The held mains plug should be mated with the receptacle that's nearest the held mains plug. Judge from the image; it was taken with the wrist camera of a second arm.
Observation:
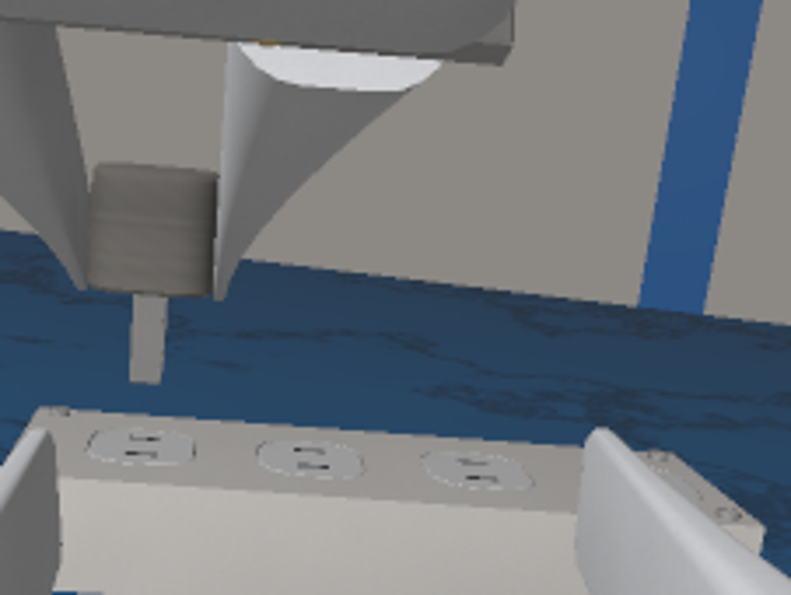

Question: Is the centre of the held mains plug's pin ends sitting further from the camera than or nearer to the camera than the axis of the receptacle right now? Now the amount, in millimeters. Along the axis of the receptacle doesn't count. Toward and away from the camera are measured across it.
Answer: Unclear from this view: somewhere between 8.0 mm nearer and 4.0 mm further. A closer look or another angle would help.
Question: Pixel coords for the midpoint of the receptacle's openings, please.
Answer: (142, 446)
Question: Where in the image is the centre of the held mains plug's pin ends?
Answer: (146, 377)
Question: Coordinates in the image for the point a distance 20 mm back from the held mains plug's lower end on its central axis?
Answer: (151, 281)
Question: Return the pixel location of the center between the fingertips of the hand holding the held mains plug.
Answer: (153, 258)
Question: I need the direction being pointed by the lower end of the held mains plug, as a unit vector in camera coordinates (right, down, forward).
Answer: [-0.08, 0.95, 0.31]
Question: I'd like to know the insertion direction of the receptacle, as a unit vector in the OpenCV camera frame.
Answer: [-0.08, 0.95, 0.31]
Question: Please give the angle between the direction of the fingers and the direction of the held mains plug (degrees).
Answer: 66
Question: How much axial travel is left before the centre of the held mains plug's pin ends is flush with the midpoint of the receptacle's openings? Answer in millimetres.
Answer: 15.1 mm
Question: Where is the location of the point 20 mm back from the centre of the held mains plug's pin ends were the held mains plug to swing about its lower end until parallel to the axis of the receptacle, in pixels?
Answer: (151, 281)
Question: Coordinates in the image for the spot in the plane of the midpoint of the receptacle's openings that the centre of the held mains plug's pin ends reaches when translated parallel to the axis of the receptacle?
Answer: (142, 446)
